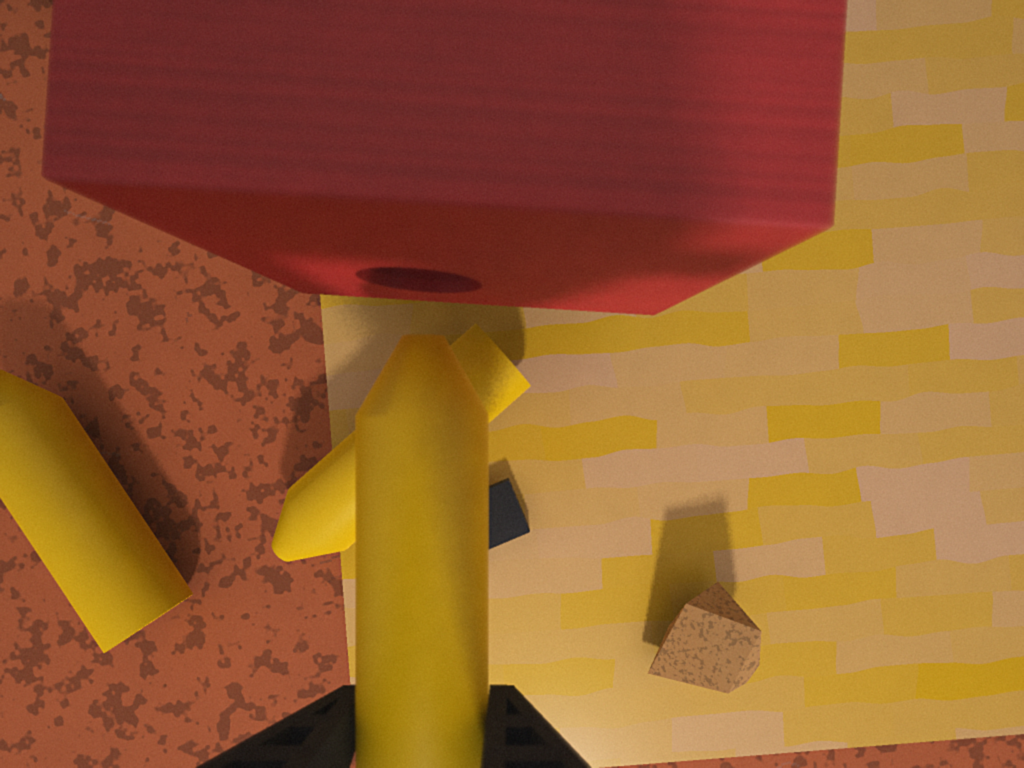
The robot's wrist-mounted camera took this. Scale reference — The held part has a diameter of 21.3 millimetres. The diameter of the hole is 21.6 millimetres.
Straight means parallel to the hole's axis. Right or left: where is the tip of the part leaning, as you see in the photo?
left
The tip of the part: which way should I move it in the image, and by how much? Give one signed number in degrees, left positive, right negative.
-3.6°
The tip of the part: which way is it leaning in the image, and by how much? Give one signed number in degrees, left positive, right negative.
3.6°
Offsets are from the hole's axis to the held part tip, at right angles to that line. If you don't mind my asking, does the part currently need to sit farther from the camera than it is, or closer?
farther
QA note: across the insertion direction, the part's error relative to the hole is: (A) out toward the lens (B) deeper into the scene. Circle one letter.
A
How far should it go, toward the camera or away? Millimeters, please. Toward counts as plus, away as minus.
-5.2 mm
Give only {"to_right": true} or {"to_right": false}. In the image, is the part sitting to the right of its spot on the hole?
{"to_right": true}
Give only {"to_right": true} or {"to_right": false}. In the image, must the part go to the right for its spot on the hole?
{"to_right": false}
